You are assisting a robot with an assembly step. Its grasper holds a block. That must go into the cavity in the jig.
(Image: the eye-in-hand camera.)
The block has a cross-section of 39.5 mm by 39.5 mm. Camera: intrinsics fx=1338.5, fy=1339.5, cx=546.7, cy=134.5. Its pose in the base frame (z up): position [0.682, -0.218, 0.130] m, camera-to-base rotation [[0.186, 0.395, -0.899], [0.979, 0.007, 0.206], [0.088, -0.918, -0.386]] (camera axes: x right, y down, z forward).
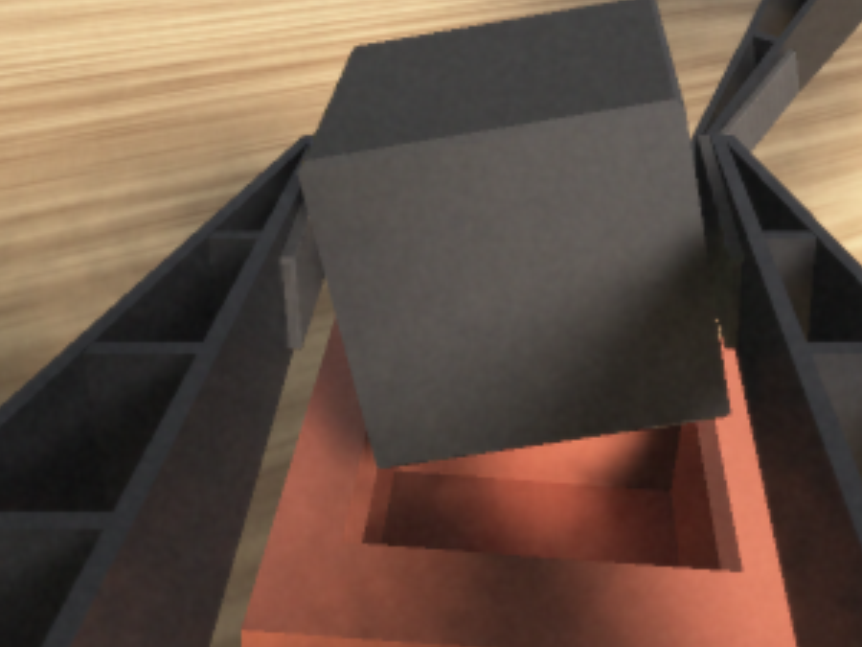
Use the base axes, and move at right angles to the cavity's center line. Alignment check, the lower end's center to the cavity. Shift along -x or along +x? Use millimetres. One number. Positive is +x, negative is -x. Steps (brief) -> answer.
Move right ≈ 0.1 mm, along [0.25, 0.97, 0.00]
Move to the far side ≈ 0.6 mm, along [-0.97, 0.25, 0.00]
x: 0.1 × 0.25 + 0.6 × -0.97 = -0.6 mm
So: -0.6
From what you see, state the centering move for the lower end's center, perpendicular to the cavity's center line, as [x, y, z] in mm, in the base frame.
[-0.6, 0.2, 0.0]
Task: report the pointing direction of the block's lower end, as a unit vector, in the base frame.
[0.07, 0.25, -0.96]
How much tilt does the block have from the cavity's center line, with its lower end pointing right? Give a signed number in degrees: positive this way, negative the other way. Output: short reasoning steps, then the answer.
Lower end at (553, 354)
30 mm back along its center line: (508, 131)
If it were straight, that would be at (576, 130)
The difference has a component of 68.3 px left
At about 8.68 px/mm, that's 68.3 / 8.68 = 7.9 mm
Its upper end leans asin(7.9 / 30) = 15° that way, so its lower end points right
So: 15
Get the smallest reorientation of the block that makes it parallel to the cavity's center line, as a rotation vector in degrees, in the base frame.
[-15, 4, 0]
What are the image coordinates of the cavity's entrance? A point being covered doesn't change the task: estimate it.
(545, 437)
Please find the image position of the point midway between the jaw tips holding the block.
(518, 173)
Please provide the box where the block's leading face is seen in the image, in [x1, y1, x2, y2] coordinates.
[386, 260, 723, 468]
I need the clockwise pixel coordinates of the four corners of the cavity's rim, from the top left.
(401, 339), (690, 362), (723, 559), (362, 531)
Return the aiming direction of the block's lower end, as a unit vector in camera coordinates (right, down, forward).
[0.18, 0.92, 0.36]
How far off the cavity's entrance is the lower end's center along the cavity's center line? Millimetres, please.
12.8 mm
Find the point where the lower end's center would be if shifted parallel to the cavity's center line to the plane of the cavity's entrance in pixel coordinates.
(544, 440)
